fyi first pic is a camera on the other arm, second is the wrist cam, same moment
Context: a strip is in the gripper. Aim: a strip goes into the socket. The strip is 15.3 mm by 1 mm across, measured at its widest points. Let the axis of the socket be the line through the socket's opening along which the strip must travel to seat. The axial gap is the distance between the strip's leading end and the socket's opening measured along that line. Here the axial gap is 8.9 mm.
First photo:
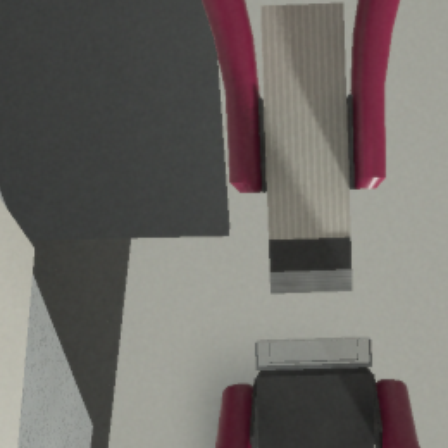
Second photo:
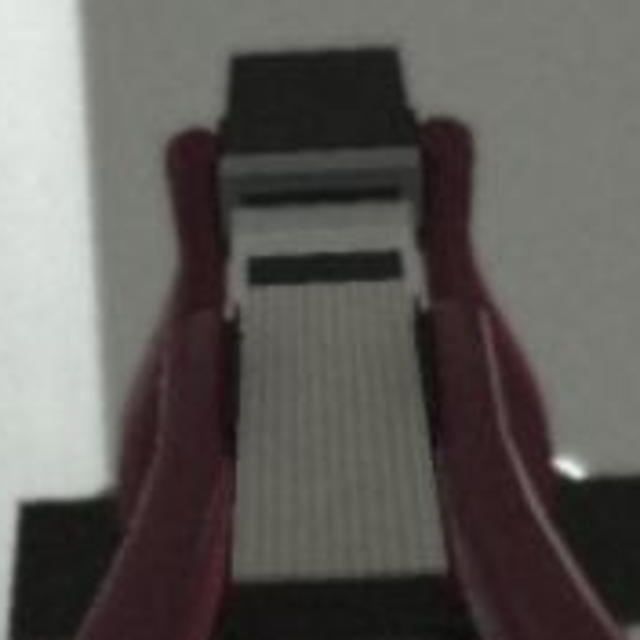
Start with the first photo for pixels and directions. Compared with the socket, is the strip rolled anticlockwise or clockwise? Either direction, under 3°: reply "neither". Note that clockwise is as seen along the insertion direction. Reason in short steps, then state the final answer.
Across its tip, its midline runs from (270, 293) to (352, 291)
Matched to the socket, that would run from (270, 293) to (352, 291)
So it's rolled about 0°
=> neither
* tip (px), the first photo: (311, 292)
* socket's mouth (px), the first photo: (313, 339)
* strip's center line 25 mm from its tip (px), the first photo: (307, 157)
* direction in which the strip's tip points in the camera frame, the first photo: [0.03, 1.00, 0.03]
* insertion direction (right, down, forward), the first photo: [0.03, 1.00, 0.03]
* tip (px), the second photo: (323, 238)
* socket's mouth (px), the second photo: (321, 201)
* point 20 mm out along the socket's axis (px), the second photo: (325, 292)
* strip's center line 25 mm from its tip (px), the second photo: (329, 368)
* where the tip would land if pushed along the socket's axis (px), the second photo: (321, 201)
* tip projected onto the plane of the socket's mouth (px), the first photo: (313, 339)
